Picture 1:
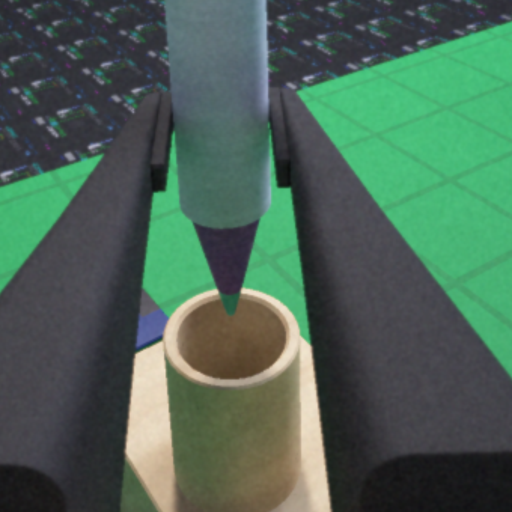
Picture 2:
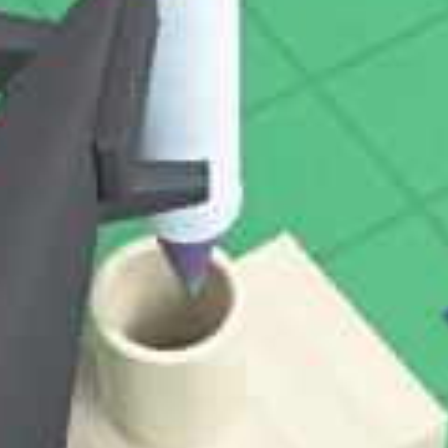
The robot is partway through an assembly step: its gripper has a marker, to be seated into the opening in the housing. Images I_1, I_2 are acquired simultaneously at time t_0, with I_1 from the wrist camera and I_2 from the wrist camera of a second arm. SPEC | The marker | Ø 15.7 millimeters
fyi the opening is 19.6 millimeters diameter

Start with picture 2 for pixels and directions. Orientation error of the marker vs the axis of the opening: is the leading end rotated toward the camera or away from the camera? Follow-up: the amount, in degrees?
0.1° toward
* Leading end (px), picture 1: x=230, y=312
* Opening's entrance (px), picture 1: x=231, y=333
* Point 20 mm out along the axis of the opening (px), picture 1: x=226, y=239
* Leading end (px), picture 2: x=190, y=291
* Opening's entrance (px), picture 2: x=167, y=295
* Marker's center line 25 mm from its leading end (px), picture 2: x=185, y=194
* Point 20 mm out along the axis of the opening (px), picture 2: x=162, y=220
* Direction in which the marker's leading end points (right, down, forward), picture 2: [-0.02, 0.77, 0.64]
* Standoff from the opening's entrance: 1 mm
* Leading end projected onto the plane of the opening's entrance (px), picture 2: x=190, y=295
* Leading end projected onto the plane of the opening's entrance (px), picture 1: x=231, y=318
